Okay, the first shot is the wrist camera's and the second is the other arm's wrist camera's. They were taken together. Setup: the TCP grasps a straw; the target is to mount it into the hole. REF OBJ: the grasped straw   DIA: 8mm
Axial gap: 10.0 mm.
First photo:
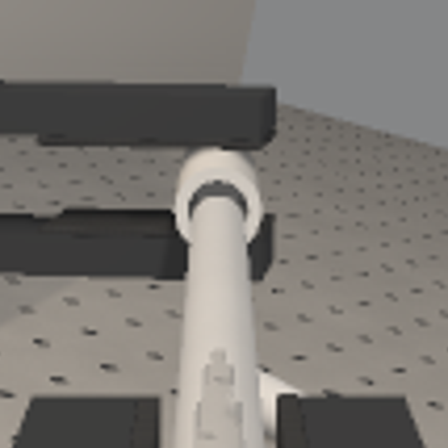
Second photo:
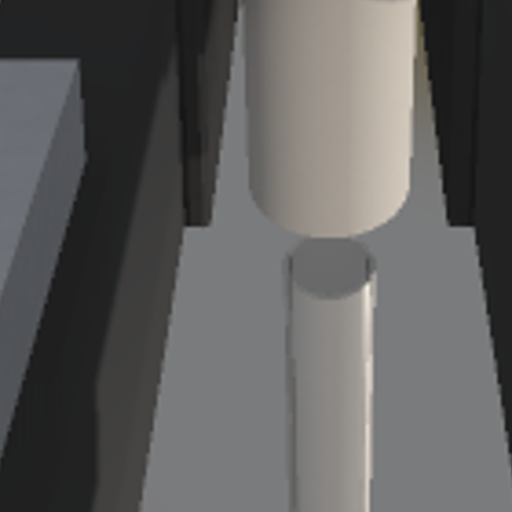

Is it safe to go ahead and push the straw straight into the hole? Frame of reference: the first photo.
Yes. It's lined up and straight, so push it straight in.
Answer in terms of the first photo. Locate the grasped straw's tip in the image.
x=218, y=222
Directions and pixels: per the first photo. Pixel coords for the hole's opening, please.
x=218, y=211
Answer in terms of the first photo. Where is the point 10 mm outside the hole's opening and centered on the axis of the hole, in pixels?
x=218, y=222
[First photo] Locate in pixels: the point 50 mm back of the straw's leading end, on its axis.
x=218, y=296
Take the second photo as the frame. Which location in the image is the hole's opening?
x=329, y=178
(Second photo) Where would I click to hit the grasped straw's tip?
x=329, y=264
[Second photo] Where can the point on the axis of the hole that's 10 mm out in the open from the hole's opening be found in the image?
x=329, y=264
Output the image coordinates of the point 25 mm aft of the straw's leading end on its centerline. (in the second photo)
x=329, y=452
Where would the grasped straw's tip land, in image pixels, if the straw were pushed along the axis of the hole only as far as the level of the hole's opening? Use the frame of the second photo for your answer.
x=329, y=178
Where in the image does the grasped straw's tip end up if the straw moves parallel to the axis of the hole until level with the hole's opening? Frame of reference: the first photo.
x=218, y=211
